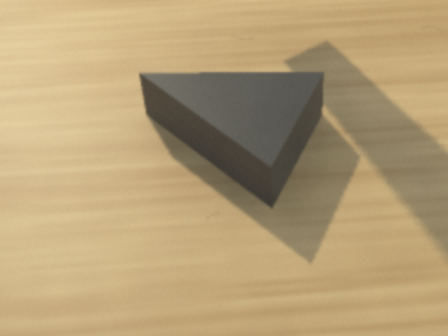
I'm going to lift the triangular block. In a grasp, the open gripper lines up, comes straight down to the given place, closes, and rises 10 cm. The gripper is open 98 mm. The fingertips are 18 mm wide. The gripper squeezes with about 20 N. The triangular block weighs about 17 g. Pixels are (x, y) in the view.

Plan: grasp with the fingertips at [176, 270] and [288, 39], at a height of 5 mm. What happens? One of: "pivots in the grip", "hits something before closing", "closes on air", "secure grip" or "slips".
secure grip
